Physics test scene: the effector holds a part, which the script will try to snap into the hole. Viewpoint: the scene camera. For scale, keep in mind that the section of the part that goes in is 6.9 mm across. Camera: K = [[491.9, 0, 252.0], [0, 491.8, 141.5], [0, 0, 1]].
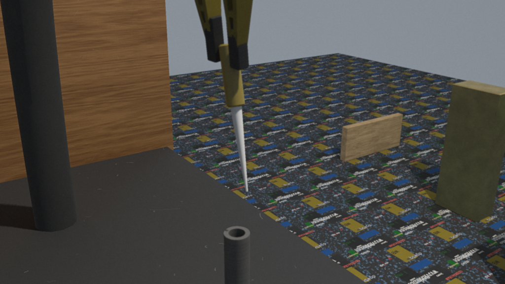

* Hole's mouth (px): (236, 232)
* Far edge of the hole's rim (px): (236, 228)
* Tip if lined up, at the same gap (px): (236, 192)
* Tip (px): (246, 191)
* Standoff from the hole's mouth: 28 mm

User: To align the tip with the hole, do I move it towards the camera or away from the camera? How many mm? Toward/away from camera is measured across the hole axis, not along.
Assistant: Towards, 2 mm
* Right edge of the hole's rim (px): (245, 232)

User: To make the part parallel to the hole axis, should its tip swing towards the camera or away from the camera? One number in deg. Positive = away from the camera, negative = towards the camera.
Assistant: 12

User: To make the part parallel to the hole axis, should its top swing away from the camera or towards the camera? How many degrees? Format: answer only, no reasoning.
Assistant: Towards, 12 deg
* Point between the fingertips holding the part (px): (227, 63)
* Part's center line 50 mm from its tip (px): (236, 110)
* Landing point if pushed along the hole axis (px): (246, 231)
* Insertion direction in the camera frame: [0.00, 0.94, 0.35]
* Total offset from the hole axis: 6 mm
